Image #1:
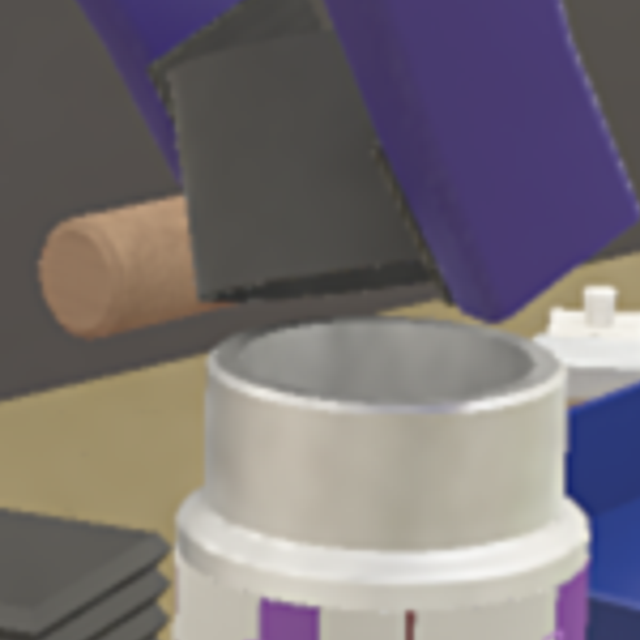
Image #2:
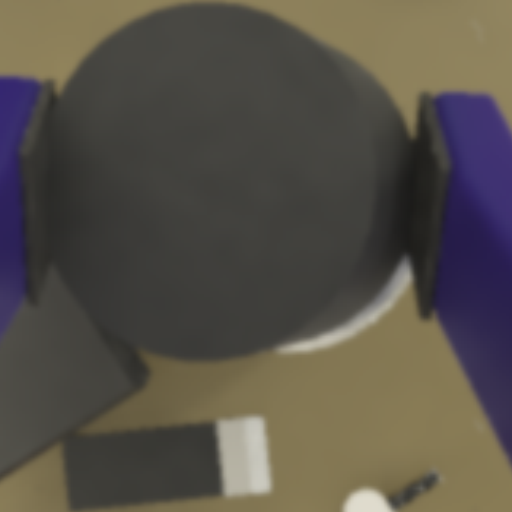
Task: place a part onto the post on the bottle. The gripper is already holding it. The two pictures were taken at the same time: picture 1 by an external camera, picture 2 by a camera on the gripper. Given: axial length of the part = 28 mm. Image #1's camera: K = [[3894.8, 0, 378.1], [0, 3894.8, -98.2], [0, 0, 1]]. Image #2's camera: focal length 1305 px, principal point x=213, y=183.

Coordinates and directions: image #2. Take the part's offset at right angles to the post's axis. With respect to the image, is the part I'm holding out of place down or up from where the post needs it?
up
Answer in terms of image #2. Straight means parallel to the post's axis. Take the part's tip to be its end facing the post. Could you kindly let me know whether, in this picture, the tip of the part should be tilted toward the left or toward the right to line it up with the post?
The tip should be tilted toward the left.
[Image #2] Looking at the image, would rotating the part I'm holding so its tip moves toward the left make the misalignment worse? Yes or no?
No
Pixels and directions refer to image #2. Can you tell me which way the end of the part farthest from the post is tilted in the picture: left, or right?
Left
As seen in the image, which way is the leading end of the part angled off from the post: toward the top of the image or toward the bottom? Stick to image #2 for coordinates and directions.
bottom
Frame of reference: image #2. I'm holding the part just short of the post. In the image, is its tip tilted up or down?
Down
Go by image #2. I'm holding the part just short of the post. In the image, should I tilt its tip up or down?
Up
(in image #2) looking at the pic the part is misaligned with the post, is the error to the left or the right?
to the left
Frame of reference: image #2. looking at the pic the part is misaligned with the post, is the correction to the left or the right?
to the right
